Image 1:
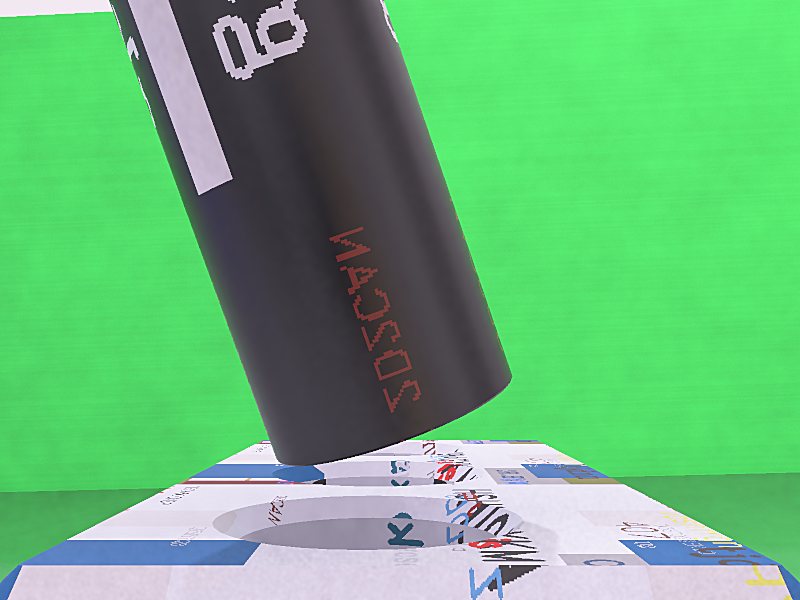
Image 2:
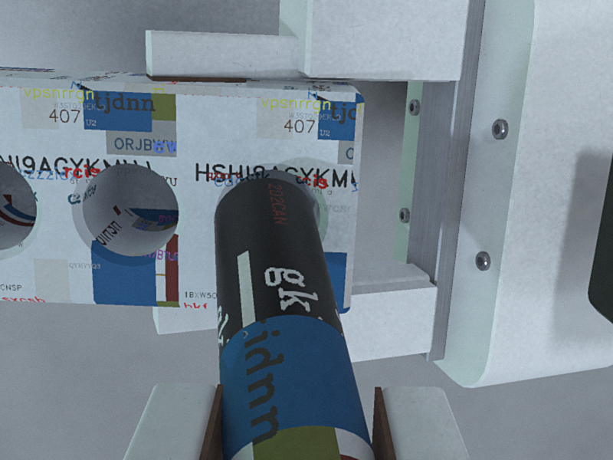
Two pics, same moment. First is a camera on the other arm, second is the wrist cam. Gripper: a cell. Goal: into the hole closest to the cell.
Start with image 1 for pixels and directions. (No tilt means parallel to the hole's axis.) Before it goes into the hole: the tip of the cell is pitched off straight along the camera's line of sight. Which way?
Away from the lens
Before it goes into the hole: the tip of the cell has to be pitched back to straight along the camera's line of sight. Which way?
Toward the lens
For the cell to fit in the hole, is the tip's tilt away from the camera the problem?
Yes
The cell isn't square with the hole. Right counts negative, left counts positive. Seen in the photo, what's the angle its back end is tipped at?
19°
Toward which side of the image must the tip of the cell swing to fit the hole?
Left
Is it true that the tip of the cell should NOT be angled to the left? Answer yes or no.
no
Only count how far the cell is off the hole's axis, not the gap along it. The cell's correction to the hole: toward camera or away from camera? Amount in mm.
Toward camera, 1.2 mm.
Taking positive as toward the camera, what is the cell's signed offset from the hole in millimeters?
-1.2 mm
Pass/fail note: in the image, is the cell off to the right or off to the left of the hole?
Off to the right
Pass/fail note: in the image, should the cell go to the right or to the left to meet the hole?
To the left
